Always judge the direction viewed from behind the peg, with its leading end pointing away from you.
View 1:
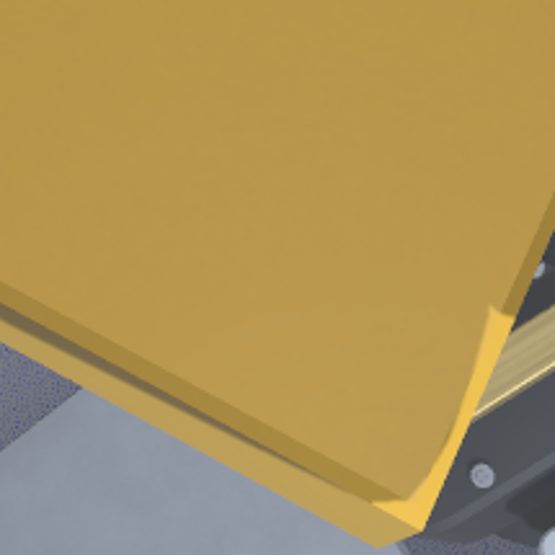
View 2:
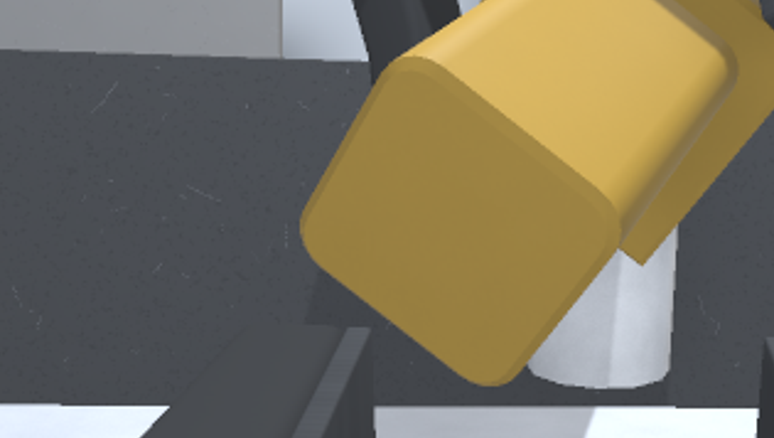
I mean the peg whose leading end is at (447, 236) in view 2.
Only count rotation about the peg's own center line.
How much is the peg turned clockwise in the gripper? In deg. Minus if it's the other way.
26.1
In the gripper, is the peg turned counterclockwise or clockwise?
Clockwise
